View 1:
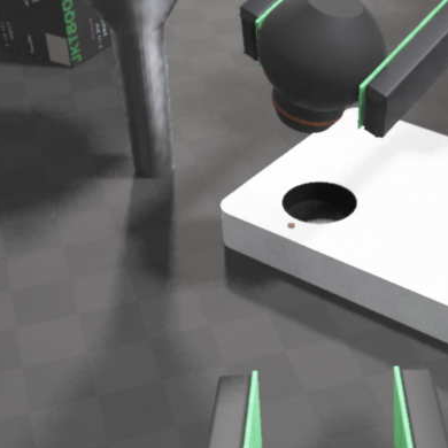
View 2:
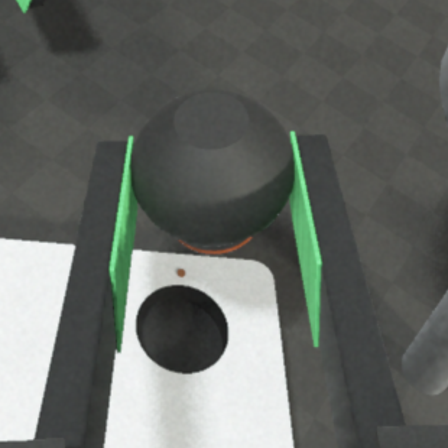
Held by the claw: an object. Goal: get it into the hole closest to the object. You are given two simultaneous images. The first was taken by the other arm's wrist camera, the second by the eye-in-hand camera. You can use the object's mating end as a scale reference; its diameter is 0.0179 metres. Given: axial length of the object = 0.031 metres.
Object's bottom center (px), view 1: (304, 115)
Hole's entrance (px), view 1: (319, 202)
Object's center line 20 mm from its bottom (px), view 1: (323, 45)
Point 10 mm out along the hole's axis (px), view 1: (319, 170)
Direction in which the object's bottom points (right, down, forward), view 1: [-0.24, 0.68, 0.69]
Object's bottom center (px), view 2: (214, 224)
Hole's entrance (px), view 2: (182, 327)
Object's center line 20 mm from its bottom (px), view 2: (212, 161)
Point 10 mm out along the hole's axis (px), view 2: (192, 302)
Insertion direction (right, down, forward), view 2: [-0.24, 0.72, 0.65]
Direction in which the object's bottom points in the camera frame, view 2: [0.01, 0.72, 0.69]
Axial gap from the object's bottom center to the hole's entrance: 2.87 cm
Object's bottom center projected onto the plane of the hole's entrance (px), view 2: (183, 301)
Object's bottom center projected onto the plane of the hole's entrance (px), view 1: (305, 212)
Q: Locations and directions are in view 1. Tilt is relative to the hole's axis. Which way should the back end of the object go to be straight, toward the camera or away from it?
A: Away from the camera, by 7°.
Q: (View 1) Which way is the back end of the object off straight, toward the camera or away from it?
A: Toward the camera, by 7°.
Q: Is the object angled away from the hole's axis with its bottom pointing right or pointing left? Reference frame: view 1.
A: Left
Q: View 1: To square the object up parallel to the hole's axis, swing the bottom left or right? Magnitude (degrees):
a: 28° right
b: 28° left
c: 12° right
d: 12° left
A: c
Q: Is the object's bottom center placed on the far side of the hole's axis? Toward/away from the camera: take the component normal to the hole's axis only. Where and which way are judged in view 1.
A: No
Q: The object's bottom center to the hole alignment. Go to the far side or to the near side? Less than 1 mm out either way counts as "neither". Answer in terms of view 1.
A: Far side
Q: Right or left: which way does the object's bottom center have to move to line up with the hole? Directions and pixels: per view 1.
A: Right
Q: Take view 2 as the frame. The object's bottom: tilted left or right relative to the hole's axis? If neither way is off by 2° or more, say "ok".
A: Right
